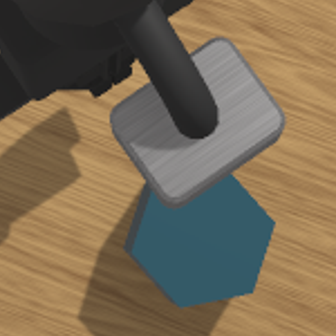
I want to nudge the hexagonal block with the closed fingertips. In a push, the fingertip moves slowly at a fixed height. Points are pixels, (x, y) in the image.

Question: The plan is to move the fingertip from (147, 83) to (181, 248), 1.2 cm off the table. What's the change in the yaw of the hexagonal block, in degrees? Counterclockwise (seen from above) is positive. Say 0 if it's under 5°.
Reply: 29
